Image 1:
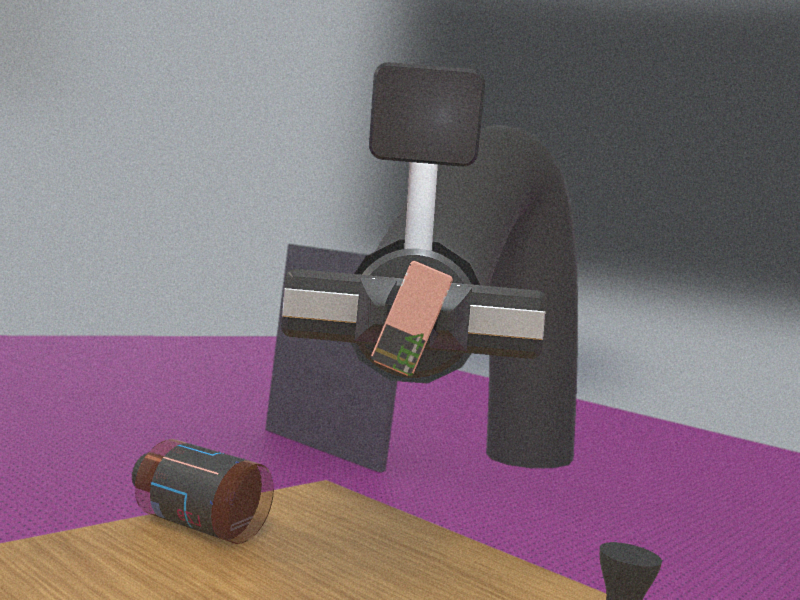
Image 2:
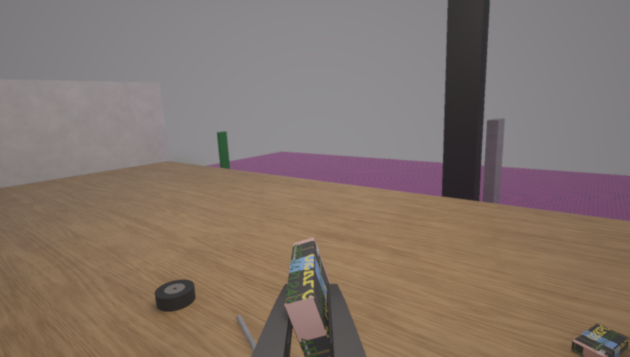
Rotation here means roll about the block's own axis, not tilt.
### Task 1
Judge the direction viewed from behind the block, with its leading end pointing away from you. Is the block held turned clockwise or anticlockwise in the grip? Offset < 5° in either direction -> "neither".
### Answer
Anticlockwise
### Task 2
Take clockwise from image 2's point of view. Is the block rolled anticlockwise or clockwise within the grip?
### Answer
Anticlockwise
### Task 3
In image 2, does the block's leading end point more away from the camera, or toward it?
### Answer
Away
